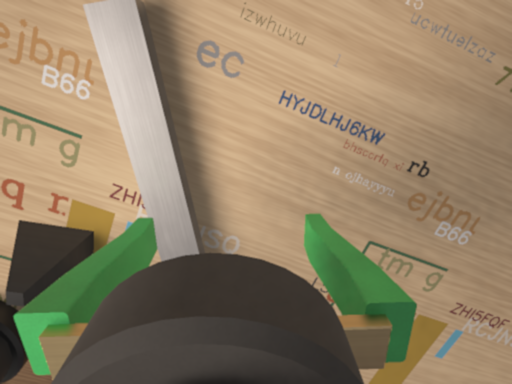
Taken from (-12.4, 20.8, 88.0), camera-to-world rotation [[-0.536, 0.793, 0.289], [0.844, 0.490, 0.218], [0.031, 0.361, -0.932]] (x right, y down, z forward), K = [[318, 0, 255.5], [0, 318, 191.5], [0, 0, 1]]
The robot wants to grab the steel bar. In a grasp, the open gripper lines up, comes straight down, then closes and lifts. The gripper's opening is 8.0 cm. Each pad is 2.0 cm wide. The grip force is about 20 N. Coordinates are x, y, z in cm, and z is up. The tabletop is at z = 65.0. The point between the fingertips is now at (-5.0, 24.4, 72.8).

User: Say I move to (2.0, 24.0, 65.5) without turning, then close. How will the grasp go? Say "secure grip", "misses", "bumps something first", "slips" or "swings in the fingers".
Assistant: swings in the fingers

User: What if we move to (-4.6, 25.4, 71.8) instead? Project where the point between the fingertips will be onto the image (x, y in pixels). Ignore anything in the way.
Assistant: (242, 236)

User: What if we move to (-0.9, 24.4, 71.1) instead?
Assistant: (198, 268)

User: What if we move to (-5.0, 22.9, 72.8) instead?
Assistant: (206, 219)

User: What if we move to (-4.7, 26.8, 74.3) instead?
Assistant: (265, 272)

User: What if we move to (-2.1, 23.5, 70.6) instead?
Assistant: (195, 245)

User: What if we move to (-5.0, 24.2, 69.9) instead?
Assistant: (229, 208)

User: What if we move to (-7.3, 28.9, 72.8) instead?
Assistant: (321, 238)

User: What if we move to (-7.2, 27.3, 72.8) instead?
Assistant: (298, 226)
